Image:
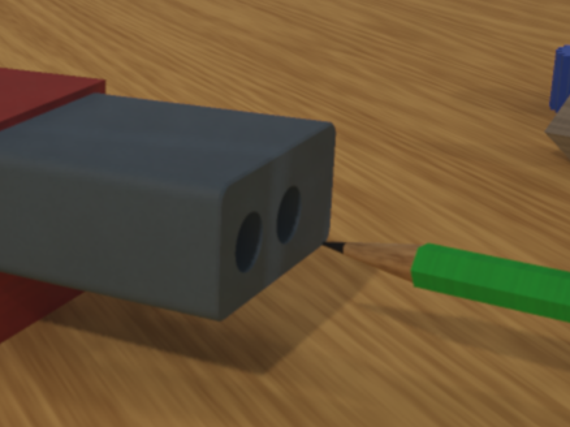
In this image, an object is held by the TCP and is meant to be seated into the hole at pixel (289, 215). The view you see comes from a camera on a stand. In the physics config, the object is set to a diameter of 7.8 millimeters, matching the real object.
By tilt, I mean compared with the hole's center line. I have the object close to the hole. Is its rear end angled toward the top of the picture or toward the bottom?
Bottom
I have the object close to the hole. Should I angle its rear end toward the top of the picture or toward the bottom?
Top
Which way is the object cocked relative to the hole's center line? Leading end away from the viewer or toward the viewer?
Away
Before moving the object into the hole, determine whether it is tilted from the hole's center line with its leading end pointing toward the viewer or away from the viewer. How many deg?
Away, 6°
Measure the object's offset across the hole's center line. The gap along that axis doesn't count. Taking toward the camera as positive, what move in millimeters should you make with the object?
13 mm
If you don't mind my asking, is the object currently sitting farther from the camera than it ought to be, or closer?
farther
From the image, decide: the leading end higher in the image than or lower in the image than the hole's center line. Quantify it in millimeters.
Lower, 4 mm
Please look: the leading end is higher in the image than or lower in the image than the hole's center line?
Lower
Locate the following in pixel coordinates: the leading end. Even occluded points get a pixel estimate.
(323, 243)
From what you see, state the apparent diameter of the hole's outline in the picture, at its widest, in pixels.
60 px
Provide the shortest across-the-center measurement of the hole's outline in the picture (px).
23 px
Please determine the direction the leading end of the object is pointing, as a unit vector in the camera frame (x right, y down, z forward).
[-0.72, -0.21, 0.66]
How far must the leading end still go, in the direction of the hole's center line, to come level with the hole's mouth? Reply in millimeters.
2 mm
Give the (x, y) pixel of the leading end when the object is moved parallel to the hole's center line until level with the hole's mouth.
(312, 241)
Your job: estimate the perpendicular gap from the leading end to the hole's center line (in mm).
13 mm
